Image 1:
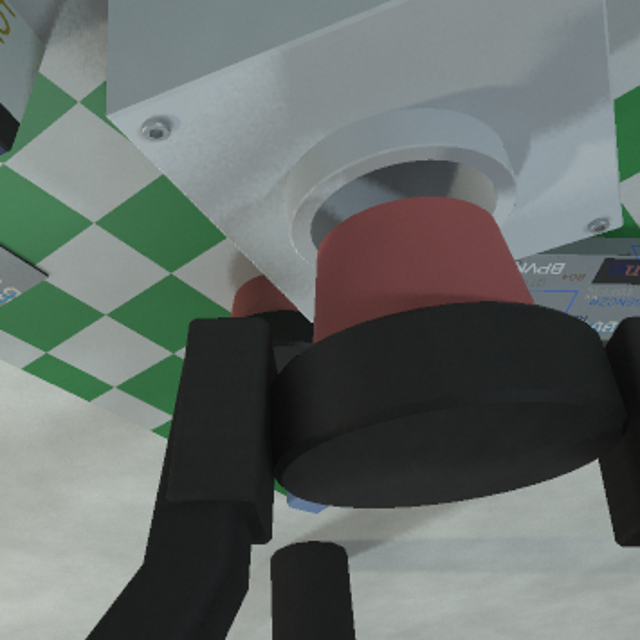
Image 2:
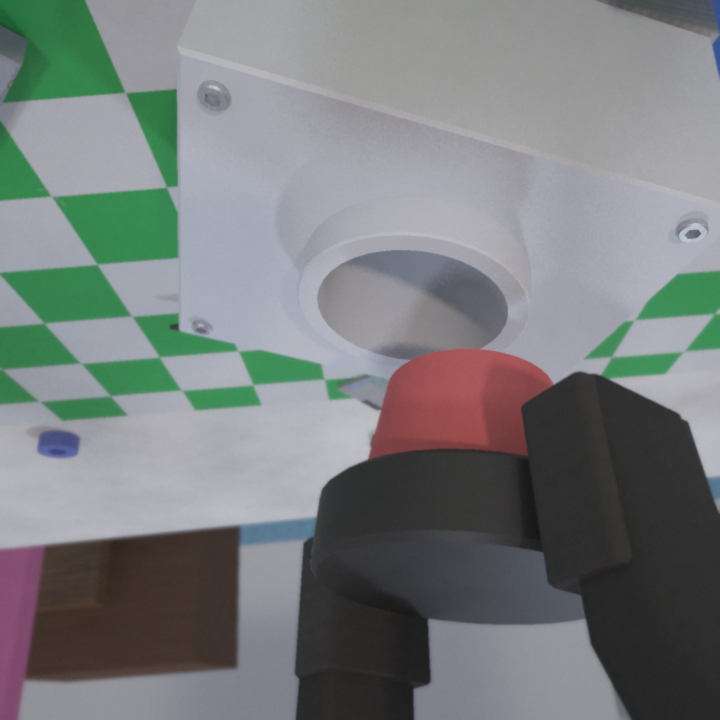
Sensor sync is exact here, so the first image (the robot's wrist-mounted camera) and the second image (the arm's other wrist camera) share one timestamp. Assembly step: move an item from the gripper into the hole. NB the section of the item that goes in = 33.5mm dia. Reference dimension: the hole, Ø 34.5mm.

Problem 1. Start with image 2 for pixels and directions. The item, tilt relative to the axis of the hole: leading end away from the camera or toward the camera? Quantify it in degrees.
away, 2°
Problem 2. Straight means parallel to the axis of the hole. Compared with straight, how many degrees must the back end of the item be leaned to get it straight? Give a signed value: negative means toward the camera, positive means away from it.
+2°
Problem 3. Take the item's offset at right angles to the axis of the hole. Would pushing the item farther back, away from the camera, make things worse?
Yes
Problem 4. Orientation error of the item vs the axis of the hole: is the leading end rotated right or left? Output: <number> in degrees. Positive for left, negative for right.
1
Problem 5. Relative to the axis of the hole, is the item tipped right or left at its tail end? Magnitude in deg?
right, 1°
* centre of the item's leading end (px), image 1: (407, 250)
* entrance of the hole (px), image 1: (403, 220)
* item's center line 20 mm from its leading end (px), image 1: (431, 368)
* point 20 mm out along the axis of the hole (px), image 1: (429, 318)
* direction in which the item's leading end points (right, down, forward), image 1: [-0.10, -0.82, 0.57]
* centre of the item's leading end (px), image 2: (469, 394)
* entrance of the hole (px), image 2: (410, 311)
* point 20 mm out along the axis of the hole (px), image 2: (399, 410)
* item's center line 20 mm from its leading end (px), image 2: (467, 503)
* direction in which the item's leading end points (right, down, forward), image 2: [0.11, -0.84, 0.53]
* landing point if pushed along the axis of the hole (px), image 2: (472, 330)
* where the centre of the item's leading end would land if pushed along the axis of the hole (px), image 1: (390, 182)
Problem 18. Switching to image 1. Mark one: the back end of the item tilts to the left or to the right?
left
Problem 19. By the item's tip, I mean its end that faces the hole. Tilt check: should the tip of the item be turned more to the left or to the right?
left
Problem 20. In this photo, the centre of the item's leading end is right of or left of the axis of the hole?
left
